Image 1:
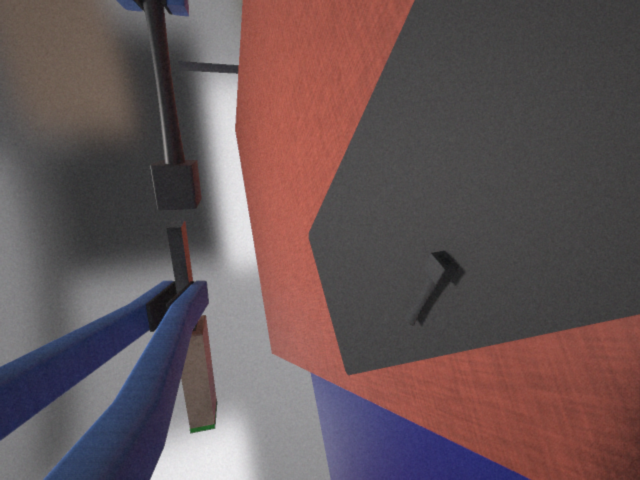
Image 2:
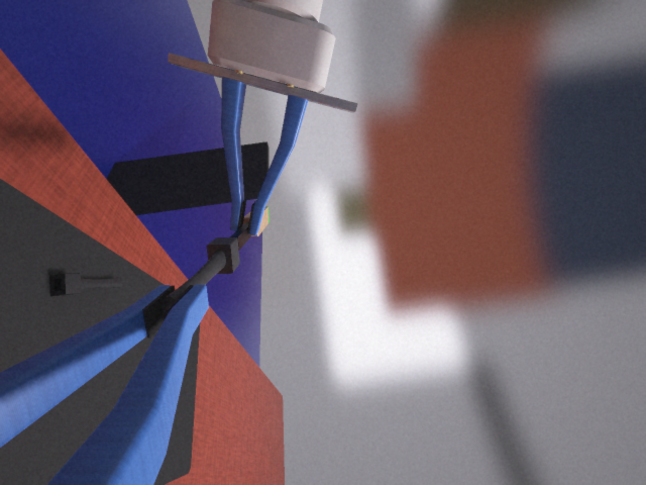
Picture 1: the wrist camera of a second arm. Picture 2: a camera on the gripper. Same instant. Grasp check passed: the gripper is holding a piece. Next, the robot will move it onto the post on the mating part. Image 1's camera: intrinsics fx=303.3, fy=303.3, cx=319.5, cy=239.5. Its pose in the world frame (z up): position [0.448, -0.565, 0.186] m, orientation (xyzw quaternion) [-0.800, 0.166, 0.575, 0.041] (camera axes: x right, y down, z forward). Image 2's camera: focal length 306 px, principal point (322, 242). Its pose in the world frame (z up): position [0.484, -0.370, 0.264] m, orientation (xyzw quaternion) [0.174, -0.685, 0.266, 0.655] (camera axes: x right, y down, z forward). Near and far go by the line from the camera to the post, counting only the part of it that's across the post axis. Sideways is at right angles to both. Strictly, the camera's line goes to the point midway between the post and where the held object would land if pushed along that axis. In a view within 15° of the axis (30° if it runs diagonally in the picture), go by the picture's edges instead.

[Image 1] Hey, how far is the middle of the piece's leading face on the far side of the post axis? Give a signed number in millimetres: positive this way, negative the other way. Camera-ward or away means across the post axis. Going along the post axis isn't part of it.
2.3
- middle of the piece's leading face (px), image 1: (181, 204)
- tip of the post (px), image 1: (176, 223)
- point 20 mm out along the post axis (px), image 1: (169, 179)
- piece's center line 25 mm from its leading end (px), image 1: (173, 146)
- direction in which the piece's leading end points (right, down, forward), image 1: [-0.03, 0.94, 0.35]
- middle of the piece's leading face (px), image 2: (227, 251)
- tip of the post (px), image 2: (234, 243)
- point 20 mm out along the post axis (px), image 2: (226, 251)
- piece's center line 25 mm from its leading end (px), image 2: (216, 262)
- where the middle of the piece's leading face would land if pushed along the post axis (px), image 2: (231, 247)
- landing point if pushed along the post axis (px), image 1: (183, 221)
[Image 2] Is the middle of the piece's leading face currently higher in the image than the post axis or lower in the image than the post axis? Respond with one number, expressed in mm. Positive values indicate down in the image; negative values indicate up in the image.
2.9
